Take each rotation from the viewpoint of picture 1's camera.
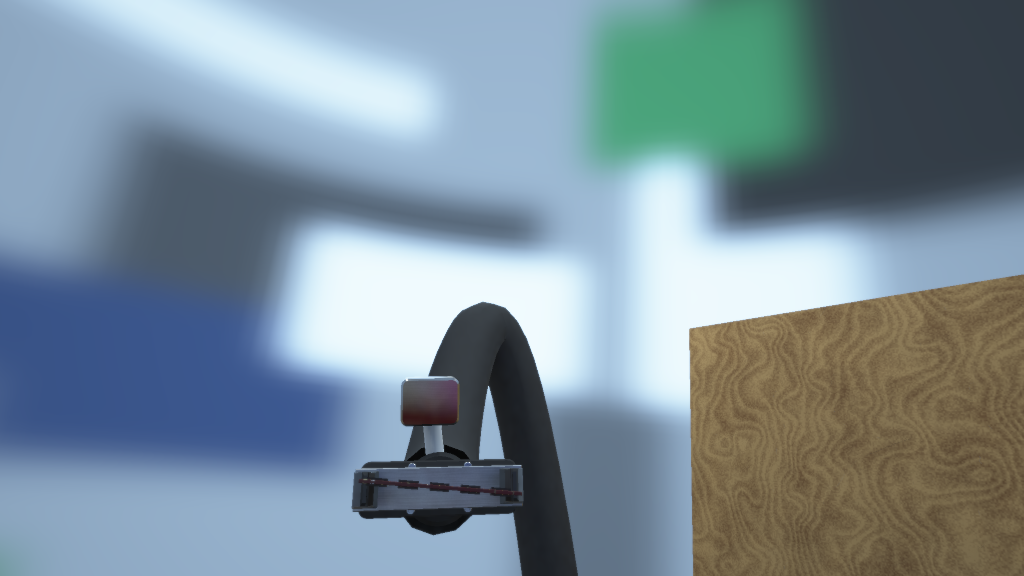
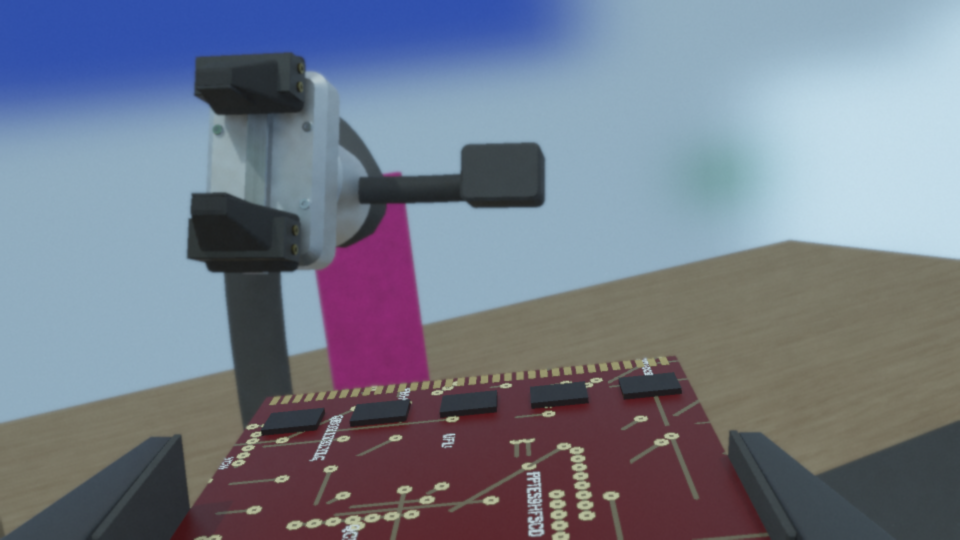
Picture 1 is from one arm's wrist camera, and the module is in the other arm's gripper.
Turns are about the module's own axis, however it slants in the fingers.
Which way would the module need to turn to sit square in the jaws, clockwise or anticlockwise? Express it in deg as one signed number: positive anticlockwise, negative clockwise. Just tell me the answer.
5.8
